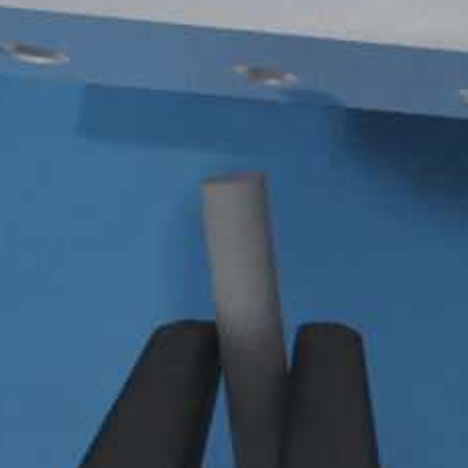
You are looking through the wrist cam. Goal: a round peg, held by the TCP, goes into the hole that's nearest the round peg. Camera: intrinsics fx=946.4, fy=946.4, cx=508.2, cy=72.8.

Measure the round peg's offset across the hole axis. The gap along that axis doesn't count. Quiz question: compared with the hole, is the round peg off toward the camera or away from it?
Toward it
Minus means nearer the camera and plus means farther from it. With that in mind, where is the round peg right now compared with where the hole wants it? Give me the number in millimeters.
-6.3 mm
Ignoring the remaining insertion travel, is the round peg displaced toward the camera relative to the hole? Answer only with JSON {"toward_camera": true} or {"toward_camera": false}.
{"toward_camera": true}
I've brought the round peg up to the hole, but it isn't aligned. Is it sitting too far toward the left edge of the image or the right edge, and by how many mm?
The left edge, 1.4 mm
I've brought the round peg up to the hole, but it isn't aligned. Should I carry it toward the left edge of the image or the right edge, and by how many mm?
The right edge, 1.4 mm
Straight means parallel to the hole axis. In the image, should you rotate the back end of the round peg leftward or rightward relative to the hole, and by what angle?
Leftward, 15°
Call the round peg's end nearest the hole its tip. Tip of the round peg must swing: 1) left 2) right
2
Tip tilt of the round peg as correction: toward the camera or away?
As correction, the tip should be tilted 15° away from the camera.
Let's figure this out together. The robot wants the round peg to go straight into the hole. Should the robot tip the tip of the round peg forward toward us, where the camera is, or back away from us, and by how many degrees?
Back away from us, 15 degrees.
